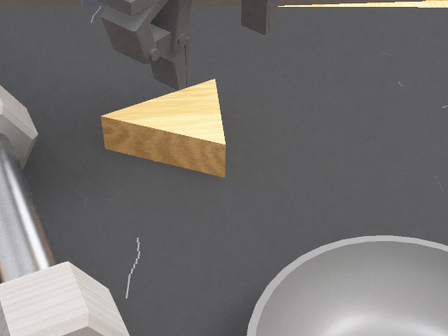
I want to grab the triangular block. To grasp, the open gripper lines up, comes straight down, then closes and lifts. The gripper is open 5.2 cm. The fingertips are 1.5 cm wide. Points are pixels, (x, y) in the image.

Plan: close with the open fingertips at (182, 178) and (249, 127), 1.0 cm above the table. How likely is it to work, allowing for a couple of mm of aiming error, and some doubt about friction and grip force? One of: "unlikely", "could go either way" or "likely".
could go either way
